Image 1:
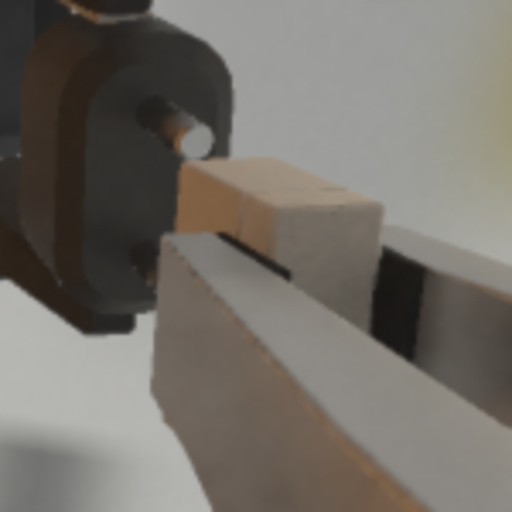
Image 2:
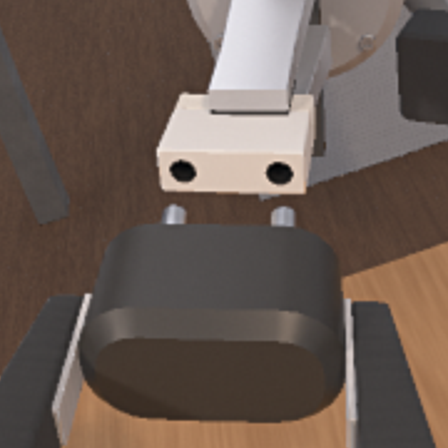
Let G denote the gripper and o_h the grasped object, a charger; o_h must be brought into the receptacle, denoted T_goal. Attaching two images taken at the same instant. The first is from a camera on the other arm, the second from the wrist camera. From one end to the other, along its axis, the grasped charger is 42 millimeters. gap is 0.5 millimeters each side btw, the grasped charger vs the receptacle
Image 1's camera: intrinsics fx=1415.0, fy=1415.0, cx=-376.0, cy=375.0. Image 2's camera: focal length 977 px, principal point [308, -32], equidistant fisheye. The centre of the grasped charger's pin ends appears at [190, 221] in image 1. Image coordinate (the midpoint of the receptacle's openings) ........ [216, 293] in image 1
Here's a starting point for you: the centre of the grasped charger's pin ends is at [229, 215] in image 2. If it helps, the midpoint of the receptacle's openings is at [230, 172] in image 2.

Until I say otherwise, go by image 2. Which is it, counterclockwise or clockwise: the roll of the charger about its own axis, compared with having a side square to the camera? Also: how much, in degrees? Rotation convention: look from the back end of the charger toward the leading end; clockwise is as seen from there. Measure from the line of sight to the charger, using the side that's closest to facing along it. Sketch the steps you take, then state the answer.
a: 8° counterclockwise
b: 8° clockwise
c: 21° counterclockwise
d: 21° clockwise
Across its leading end, its midline runs from [163, 213] to [296, 215]
Square to the camera, that would run from [163, 206] to [295, 223]
So it's rolled about 8° counterclockwise
So: a

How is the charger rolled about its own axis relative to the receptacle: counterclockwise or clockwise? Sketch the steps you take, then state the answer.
Across its leading end, its midline runs from [163, 213] to [296, 215]
Matched to the receptacle, that would run from [163, 216] to [296, 213]
So it's rolled about 2° clockwise
So: clockwise

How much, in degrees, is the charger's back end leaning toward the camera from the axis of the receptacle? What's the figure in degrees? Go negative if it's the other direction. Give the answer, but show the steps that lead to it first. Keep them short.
Leading end at [229, 215]
30 mm back along its center line: [215, 327]
If it were straight, that would be at [198, 327]
The difference has a component of 3.9 px toward the camera
At about 4.84 px/mm, that's 3.9 / 4.84 = 0.8 mm
Its back end leans asin(0.8 / 30) = 2° that way, so its leading end points away from the camera
So: 2

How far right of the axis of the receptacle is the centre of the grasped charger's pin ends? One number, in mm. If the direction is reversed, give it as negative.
1.9

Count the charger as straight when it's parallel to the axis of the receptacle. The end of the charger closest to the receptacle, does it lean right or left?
It leans left.

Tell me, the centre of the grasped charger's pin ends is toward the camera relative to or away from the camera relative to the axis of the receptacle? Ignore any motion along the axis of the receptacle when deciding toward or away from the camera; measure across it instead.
toward

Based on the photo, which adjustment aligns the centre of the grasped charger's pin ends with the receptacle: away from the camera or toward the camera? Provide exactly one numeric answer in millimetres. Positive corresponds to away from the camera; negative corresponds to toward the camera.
4.6
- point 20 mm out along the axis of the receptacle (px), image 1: [155, 249]
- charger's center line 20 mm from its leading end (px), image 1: [138, 176]
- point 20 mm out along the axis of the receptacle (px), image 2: [213, 232]
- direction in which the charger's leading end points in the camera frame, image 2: [0.00, -0.34, 0.94]
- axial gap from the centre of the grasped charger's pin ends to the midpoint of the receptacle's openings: 20.0 mm
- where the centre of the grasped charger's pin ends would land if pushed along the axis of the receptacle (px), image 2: [245, 156]
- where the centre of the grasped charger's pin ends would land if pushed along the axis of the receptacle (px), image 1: [256, 262]

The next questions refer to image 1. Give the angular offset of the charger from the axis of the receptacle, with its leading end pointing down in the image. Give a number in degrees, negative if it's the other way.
5

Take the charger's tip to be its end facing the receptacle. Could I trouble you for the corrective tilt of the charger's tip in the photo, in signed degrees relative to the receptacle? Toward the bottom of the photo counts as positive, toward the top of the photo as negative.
-5°
